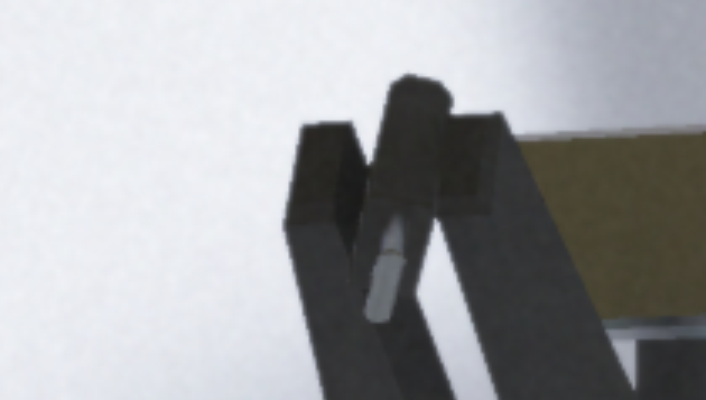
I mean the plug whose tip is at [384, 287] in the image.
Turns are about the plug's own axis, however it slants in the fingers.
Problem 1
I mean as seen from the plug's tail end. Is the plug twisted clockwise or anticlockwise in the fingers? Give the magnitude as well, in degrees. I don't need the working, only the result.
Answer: anticlockwise, 21°
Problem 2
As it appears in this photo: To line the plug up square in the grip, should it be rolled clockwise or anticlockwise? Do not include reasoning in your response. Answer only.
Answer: anticlockwise
